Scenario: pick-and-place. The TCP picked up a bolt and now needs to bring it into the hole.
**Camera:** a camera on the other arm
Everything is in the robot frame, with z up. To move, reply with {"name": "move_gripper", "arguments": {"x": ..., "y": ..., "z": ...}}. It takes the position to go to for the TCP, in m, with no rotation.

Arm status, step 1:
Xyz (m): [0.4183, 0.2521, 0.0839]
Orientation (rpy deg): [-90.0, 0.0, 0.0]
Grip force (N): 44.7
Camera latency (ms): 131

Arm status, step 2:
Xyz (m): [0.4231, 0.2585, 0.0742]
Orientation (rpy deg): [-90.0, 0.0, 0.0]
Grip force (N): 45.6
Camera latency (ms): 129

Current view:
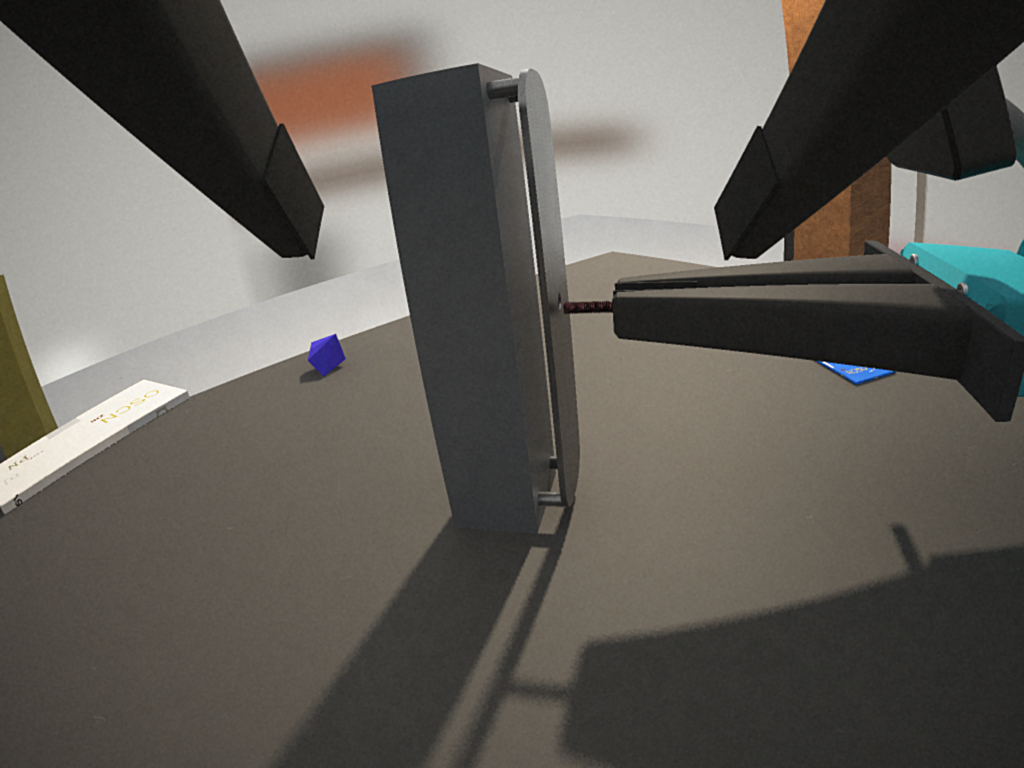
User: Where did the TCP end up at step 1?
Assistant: [0.4183, 0.2521, 0.0839]
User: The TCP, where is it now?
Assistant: [0.4231, 0.2585, 0.0742]
